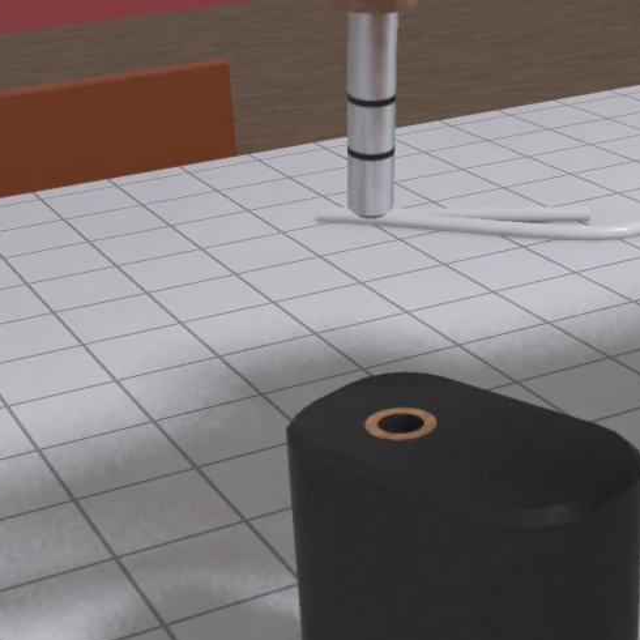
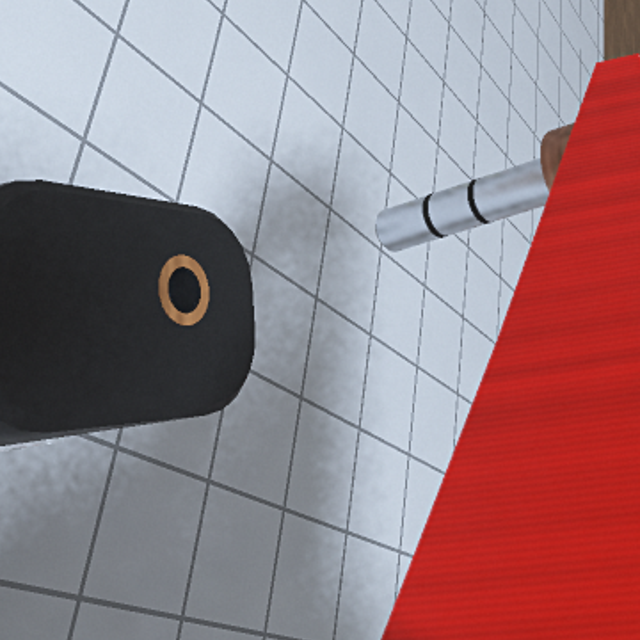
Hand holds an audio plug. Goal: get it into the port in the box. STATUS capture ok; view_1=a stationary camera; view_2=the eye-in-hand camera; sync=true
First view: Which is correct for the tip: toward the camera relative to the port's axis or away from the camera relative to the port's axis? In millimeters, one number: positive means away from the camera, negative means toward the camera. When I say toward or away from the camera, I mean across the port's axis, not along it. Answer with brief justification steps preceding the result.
The first view: tip at (370, 211), port at (400, 423)
The second view: tip at (385, 232), port at (184, 290)
Let g be the gap along the axis, d the offset away from the first view's camera, and s the offset to the right in the first view
s ≈ -3.0 mm
In the first view it looks 29.3 mm out along the axis: 0.9 g + 0.44 d = 29.3
In the second view it looks -2.9 mm across the axis (down is positive): 0.84 d + 0.53 s = -2.9
Solving: g = 33.3 mm, d = -1.6 mm
Answer: -1.6
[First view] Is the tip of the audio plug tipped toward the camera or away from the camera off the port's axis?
away
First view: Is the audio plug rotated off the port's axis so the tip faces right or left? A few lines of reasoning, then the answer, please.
Tip at (370, 211)
20 mm back along its center line: (372, 73)
If it were straight, that would be at (363, 66)
The difference has a component of 8.5 px right
At about 7.62 px/mm, that's 8.5 / 7.62 = 1.1 mm
Its back end leans asin(1.1 / 20) = 3° that way, so its tip points left
Answer: left
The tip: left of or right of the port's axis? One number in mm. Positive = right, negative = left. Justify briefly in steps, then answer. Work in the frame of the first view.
Tip at (370, 211), port at (400, 423)
Gap along the axis ≈ 33.3 mm
Pushed straight in, it lands at (380, 428)
Its miss has a component of 20.5 px left
Scale that way ≈ 6.79 px/mm
Offset = 20.5 / 6.79 = 3.0 mm
Answer: -3.0
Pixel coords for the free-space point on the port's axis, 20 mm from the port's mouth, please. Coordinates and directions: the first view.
(395, 297)
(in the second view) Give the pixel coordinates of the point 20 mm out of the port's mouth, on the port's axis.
(300, 268)
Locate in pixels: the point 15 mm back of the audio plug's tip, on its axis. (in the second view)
(471, 204)
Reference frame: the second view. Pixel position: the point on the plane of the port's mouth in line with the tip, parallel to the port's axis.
(189, 269)
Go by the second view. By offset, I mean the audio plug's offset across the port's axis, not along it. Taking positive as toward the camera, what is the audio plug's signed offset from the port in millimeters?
-1.8 mm
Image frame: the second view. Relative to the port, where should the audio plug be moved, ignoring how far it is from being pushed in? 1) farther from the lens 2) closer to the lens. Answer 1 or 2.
2
